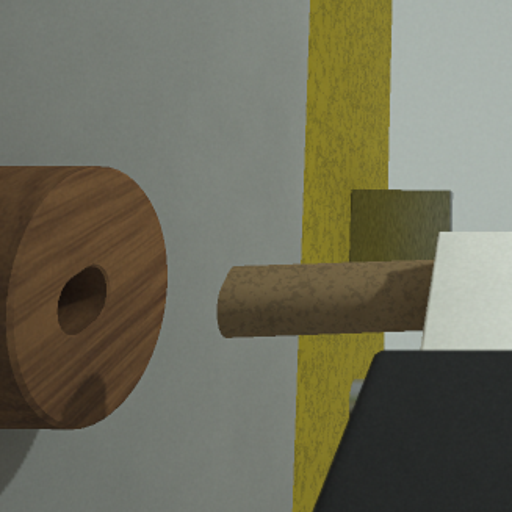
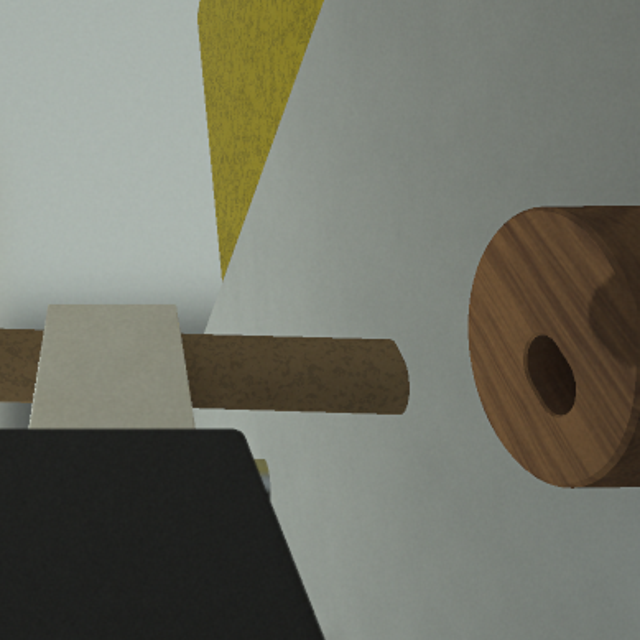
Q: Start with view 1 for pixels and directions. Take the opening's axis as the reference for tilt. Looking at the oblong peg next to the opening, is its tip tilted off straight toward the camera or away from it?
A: Its tip is tilted off toward the camera.
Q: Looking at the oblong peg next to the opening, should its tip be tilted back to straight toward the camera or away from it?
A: Its tip should be tilted back away from the camera.
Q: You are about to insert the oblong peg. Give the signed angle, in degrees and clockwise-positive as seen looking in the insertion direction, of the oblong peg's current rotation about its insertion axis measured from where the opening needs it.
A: -12°
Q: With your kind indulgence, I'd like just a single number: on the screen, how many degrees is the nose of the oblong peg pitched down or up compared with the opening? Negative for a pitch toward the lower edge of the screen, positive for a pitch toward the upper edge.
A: -2°
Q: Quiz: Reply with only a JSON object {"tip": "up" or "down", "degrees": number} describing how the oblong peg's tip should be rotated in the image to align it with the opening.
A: {"tip": "up", "degrees": 2}
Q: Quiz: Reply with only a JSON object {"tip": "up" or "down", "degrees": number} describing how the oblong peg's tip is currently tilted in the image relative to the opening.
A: {"tip": "down", "degrees": 2}
